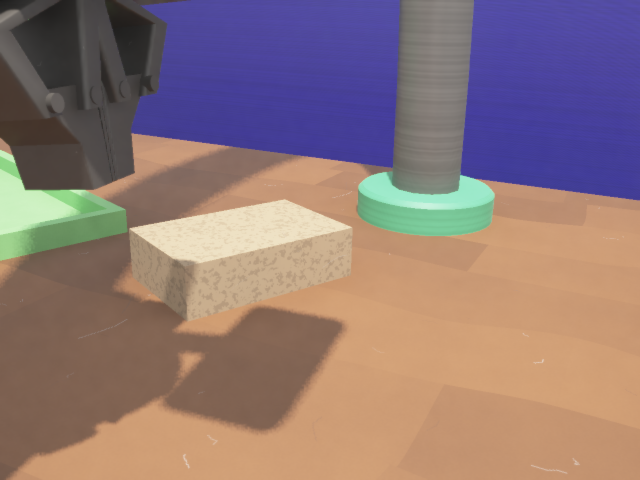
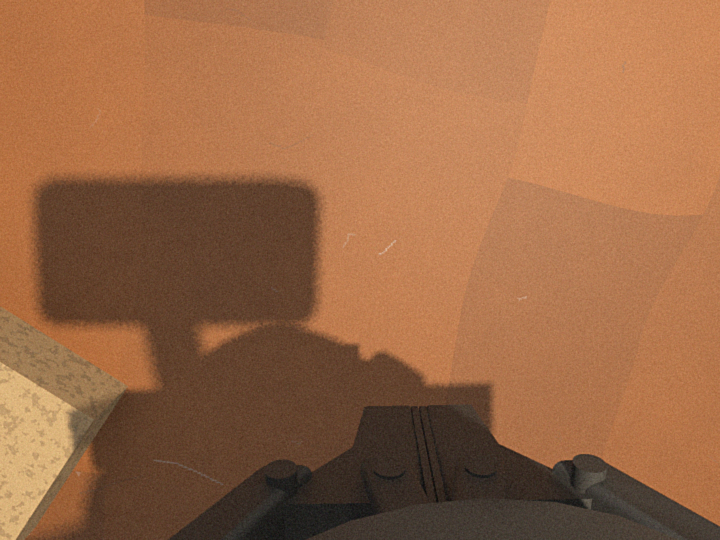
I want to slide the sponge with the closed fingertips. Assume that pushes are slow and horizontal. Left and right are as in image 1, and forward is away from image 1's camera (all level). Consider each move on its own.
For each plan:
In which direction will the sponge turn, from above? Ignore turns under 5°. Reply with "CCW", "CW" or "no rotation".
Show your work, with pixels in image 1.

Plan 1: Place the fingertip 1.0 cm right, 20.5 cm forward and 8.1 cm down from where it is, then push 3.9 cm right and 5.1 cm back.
Center of mass: (242, 252)
Path: (225, 226) to (286, 258)
Looking along the push, its line passes 2.6 cm left of the center of mass.
Pushing on the left turns it clockwise.
Answer: CW

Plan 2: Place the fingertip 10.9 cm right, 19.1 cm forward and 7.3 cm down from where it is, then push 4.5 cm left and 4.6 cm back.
Center of mass: (242, 252)
Path: (392, 223) to (314, 249)
Looking along the push, its line passes 2.3 cm left of the center of mass.
Pushing on the left turns it clockwise.
Answer: CW
